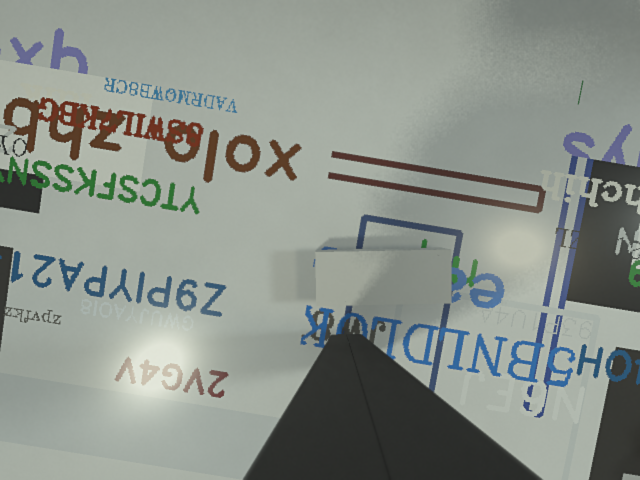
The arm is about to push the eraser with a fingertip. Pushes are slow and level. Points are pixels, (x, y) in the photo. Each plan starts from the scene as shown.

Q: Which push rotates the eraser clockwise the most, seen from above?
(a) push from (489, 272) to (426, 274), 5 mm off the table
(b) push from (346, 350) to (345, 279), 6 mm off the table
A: (b)
